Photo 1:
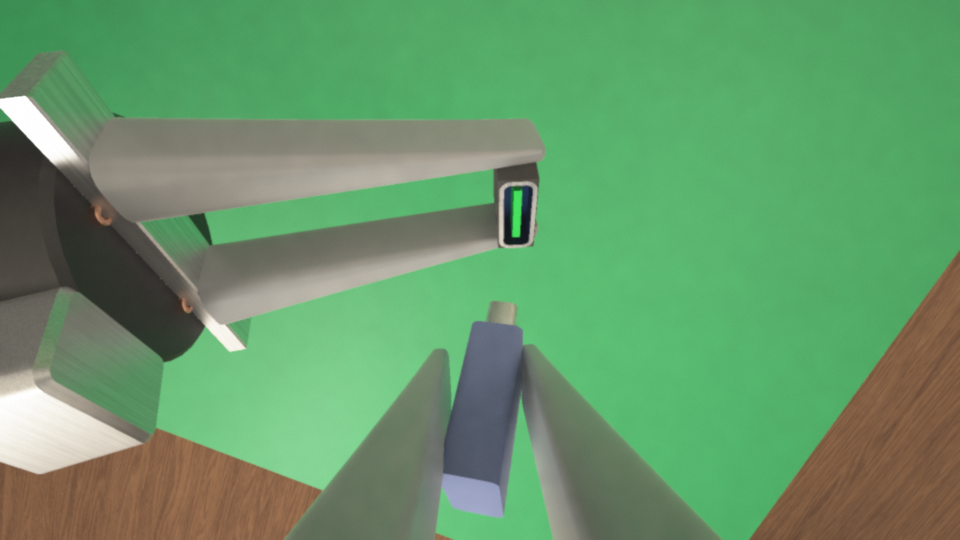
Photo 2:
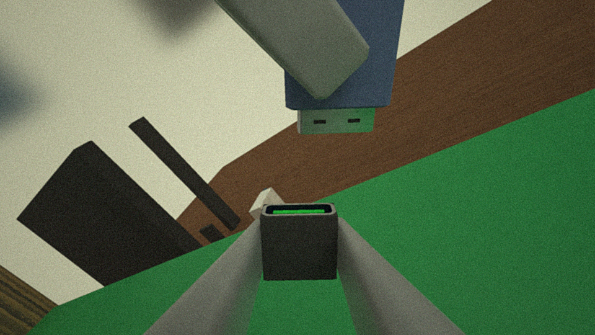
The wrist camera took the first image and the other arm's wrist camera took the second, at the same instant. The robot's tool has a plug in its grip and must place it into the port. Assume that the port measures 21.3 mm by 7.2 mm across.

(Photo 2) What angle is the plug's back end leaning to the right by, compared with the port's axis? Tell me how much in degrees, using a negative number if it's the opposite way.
+1
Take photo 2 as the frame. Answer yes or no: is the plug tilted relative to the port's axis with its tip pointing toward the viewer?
no
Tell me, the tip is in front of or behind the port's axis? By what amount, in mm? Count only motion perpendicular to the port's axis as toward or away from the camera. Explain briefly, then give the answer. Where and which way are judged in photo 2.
Photo 2: tip at x=334, y=129, port at x=298, y=209
Photo 1: tip at x=504, y=326, port at x=517, y=217
Let g be the gap along the axis, d the offset away from photo 2's camera, and s the offset to the right in photo 2
s ≈ 10.7 mm
In photo 2 it looks 22.0 mm out along the axis: 0.91 g + 0.41 d - 0.03 s = 22.0
In photo 1 it looks -6.3 mm across the axis (right is positive): 0.98 d - 0.19 s = -6.3
Solving: g = 26.5 mm, d = -4.4 mm
Final answer: in front, 4.4 mm
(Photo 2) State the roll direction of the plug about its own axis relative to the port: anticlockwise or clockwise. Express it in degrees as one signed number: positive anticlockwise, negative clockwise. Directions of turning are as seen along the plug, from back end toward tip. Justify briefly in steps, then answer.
Across its tip, its midline runs from x=297, y=130 to x=370, y=127
Matched to the port, that would run from x=297, y=129 to x=371, y=128
So it's rolled about 2° anticlockwise
Final answer: +2
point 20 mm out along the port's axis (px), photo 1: x=525, y=277
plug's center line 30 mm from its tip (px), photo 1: x=481, y=452
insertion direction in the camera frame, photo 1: [-0.04, -0.77, 0.63]
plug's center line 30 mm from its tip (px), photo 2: x=340, y=5
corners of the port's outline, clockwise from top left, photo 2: x=266, y=205, x=330, y=204, x=333, y=213, x=264, y=214
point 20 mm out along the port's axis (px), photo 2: x=297, y=148
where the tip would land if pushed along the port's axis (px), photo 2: x=332, y=215
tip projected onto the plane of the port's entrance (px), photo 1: x=497, y=245
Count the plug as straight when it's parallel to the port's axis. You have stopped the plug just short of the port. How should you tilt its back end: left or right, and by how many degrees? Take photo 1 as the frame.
Right, 13°
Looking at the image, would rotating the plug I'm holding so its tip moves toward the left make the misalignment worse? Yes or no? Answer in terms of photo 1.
No
